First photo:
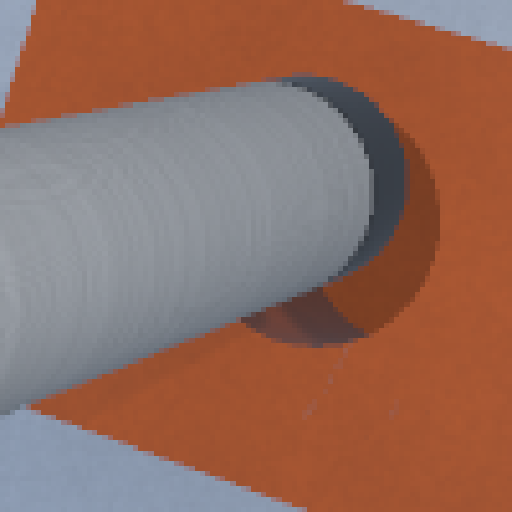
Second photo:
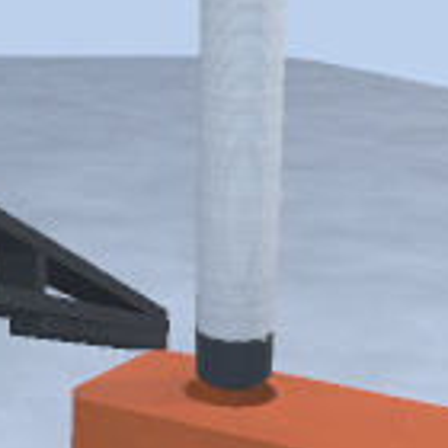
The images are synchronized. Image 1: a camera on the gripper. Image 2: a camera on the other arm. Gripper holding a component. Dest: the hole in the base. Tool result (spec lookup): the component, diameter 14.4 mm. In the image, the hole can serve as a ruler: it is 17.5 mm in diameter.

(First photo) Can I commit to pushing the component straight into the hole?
No. Swing the component's tail end 7° toward the top of the picture, pivoting on its leading end. Move the component 3 mm toward the bottom of the picture. Then push it straight in.
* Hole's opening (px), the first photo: [315, 221]
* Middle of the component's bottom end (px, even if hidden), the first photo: [308, 178]
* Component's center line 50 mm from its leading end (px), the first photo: [53, 252]
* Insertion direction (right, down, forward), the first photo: [0.44, 0.01, 0.90]
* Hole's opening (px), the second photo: [230, 390]
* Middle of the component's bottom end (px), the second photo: [233, 375]
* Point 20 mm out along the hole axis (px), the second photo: [235, 285]
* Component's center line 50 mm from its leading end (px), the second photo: [240, 111]
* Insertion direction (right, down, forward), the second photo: [-0.03, 0.93, 0.36]
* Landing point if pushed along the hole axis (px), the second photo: [232, 385]
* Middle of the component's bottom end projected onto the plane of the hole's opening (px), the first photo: [316, 179]
